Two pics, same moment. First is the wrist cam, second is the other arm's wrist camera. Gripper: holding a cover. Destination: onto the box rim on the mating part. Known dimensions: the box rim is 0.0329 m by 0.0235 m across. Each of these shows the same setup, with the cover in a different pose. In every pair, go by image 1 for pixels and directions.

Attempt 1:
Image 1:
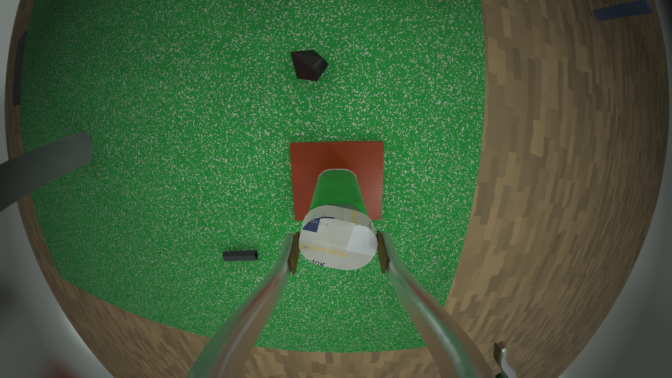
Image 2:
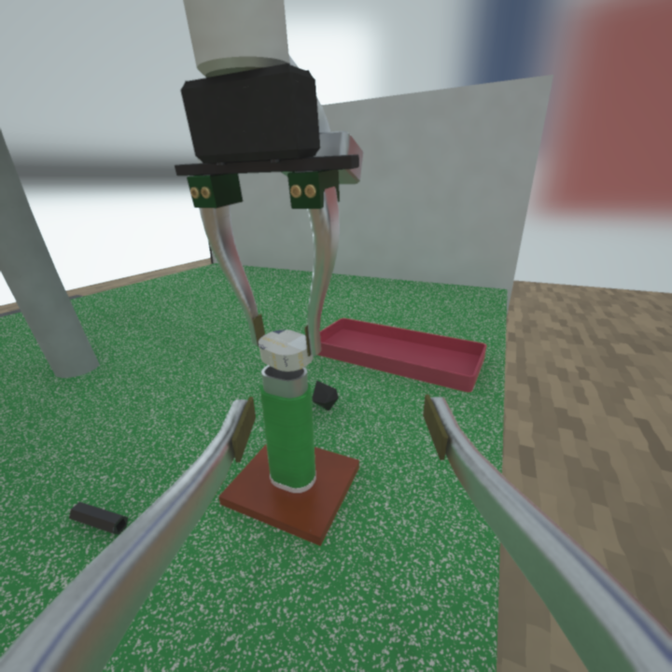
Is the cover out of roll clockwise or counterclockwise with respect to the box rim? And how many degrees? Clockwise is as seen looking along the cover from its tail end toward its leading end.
Clockwise, 15 degrees
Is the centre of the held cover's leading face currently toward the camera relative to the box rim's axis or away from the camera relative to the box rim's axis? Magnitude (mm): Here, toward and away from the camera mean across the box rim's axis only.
Toward, 5 mm
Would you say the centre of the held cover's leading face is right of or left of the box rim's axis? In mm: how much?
0 mm
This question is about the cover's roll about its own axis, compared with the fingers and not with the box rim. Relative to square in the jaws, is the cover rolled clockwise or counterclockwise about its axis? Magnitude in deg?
Clockwise, 15 degrees
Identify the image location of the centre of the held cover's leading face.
[338, 231]
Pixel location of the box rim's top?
[337, 231]

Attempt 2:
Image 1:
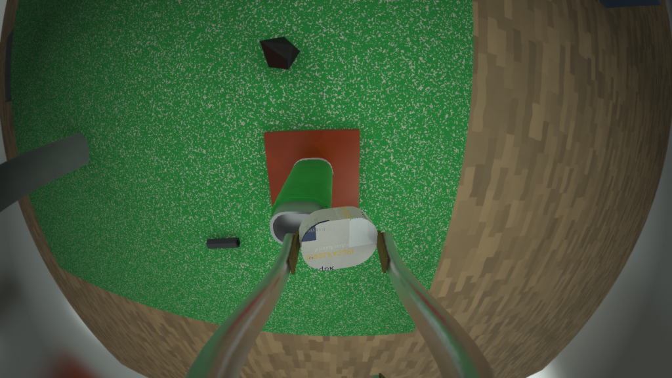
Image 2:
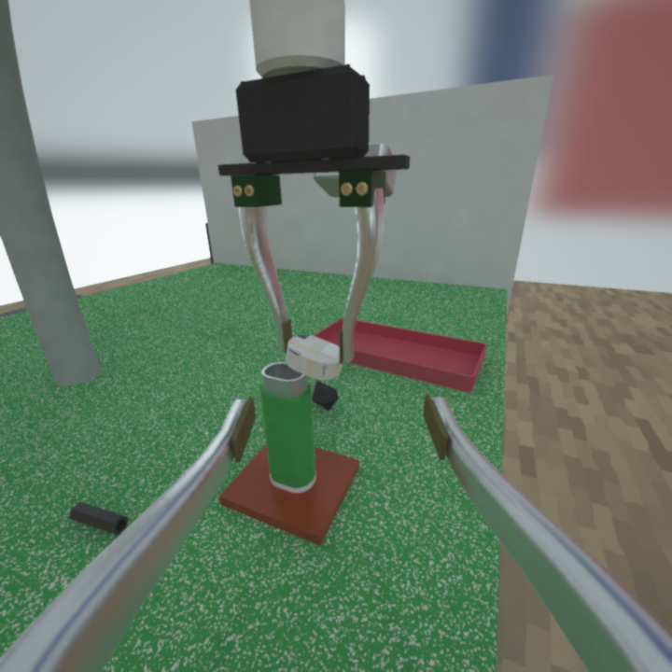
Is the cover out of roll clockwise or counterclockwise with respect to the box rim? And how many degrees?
0 degrees
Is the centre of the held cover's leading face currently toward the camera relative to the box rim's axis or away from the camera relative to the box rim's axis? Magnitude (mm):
Toward, 7 mm
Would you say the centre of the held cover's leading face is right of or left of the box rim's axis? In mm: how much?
Right, 21 mm
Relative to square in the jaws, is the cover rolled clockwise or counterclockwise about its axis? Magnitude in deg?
0 degrees
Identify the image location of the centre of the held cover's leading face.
[334, 232]
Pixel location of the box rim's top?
[297, 229]

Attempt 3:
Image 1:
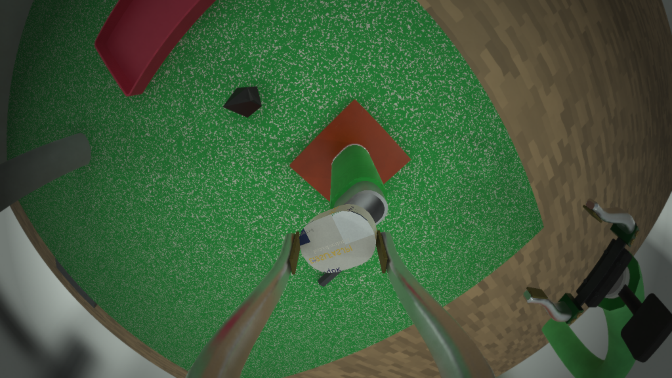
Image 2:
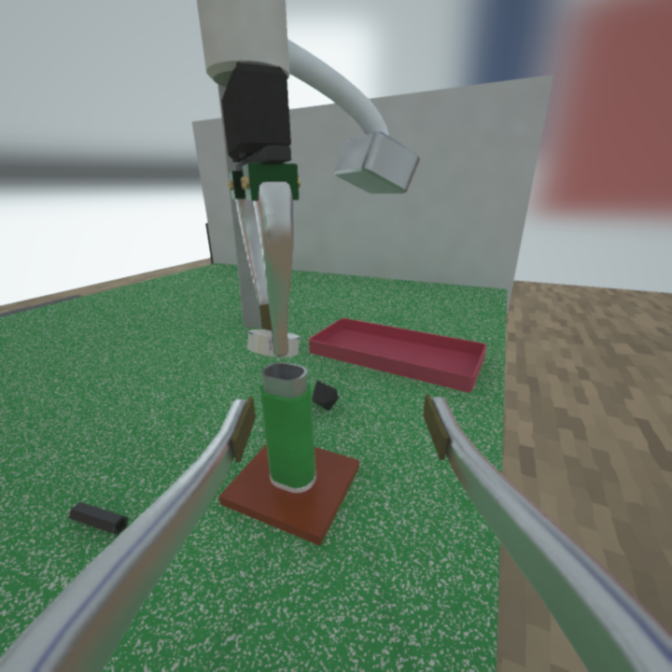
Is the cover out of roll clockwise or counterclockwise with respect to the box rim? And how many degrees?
Clockwise, 19 degrees
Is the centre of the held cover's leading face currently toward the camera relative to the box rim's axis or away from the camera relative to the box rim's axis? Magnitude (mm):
Away, 4 mm
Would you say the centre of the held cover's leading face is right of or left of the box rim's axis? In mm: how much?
Left, 12 mm
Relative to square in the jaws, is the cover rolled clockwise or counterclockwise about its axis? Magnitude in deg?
Counterclockwise, 24 degrees
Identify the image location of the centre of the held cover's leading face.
[341, 234]
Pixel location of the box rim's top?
[360, 215]

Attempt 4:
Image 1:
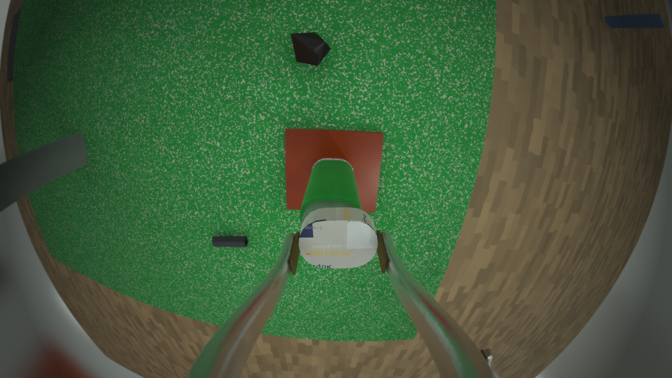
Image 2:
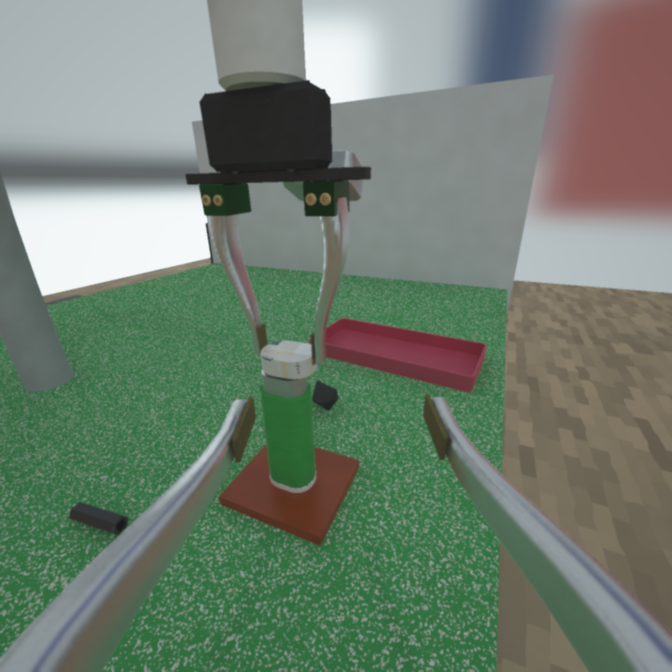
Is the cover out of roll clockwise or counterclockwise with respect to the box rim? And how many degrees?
Counterclockwise, 4 degrees
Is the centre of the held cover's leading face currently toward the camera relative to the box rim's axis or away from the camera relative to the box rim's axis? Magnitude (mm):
Toward, 1 mm
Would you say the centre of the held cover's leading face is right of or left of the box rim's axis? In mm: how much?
Right, 4 mm
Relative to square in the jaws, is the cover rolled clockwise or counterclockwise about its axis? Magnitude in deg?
0 degrees
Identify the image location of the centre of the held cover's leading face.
[338, 231]
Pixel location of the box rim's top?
[330, 230]

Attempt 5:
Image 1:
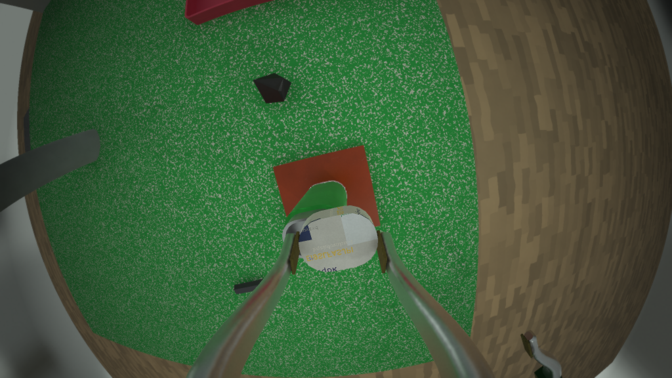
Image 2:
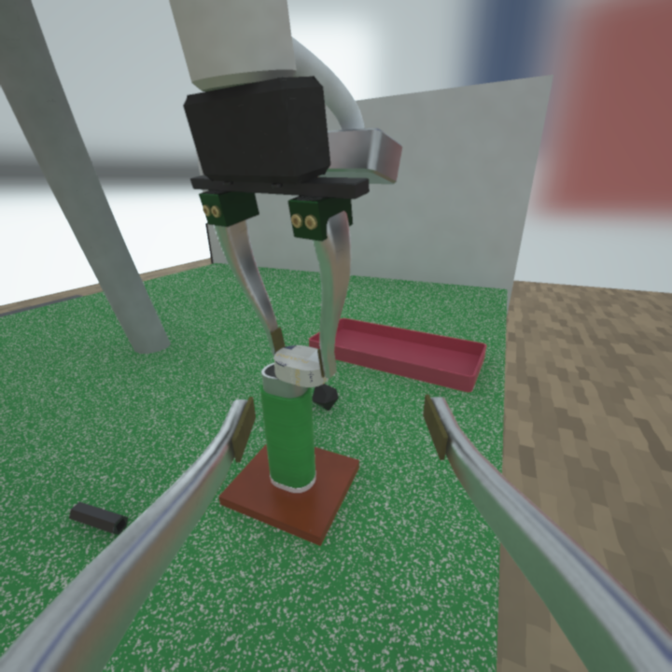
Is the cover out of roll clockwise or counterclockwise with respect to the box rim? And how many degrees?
0 degrees
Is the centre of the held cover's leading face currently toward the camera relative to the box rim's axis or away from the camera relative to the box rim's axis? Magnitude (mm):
Toward, 7 mm
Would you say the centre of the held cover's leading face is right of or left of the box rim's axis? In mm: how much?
Right, 14 mm
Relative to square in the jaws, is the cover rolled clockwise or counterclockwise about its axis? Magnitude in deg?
Counterclockwise, 12 degrees
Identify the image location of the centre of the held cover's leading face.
[337, 233]
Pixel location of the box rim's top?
[311, 237]
